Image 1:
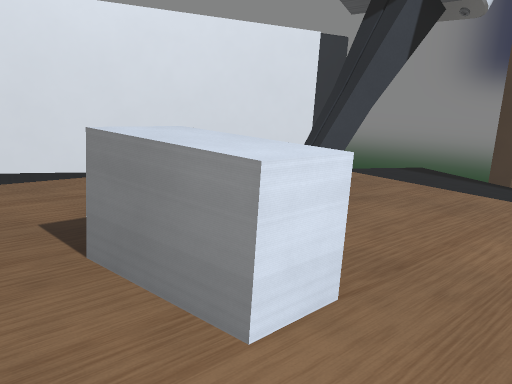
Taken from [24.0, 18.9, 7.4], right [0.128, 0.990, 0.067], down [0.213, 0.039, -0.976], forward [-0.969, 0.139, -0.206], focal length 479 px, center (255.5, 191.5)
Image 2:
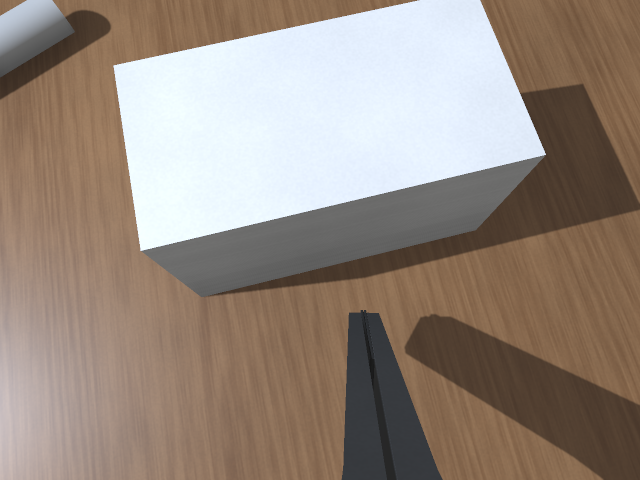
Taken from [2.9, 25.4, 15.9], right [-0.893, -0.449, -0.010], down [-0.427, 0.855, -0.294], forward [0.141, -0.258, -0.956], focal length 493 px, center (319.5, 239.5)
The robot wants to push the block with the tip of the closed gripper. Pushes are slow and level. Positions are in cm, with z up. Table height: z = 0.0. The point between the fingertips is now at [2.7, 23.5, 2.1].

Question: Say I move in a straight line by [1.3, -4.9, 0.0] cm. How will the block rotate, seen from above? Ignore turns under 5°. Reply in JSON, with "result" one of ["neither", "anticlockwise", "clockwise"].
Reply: {"result": "anticlockwise"}
